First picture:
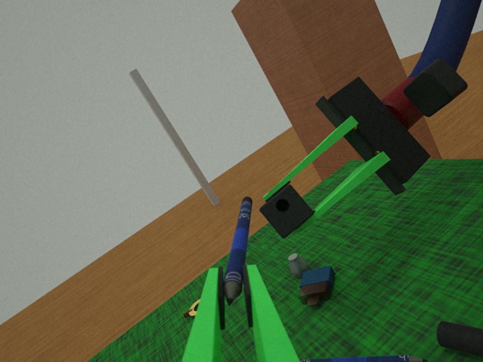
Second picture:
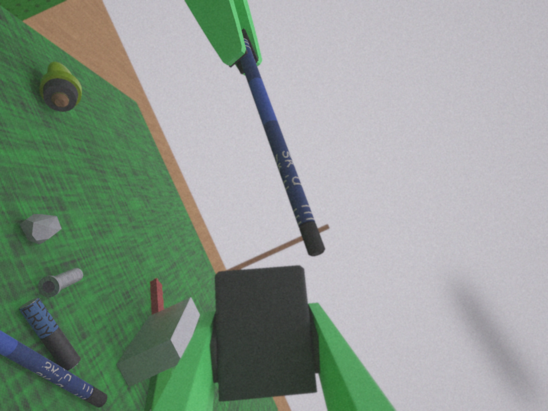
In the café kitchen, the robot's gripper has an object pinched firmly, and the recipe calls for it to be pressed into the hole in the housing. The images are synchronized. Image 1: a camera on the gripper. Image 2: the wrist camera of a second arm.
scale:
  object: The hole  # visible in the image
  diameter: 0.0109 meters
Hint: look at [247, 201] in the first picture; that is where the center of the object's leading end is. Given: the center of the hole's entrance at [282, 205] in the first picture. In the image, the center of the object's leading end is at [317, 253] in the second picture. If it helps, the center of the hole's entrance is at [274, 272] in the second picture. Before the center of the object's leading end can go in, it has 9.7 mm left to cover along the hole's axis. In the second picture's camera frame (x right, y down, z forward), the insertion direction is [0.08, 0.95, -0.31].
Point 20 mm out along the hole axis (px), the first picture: [283, 206]
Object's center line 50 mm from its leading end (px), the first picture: [243, 221]
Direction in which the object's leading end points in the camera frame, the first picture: [0.06, -0.20, 0.98]
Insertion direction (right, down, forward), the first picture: [0.09, 0.04, 0.99]
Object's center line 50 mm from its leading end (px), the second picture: [284, 162]
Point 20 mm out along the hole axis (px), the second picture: [270, 223]
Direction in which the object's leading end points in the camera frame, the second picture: [0.28, 0.86, -0.42]
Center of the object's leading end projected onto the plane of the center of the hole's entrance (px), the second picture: [320, 275]
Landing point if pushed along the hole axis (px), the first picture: [248, 201]
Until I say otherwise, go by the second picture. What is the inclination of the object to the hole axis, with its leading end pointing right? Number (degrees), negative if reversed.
12
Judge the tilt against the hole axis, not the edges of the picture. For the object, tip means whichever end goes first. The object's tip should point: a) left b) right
a
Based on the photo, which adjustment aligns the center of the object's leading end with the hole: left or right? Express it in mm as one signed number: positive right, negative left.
-18.6
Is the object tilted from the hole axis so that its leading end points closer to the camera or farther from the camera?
Closer
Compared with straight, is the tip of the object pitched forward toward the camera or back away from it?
The tip is pitched forward toward the camera.
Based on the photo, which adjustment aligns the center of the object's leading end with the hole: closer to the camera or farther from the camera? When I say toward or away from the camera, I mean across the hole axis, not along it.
Closer
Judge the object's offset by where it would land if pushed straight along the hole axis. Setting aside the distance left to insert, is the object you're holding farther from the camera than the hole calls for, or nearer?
Farther
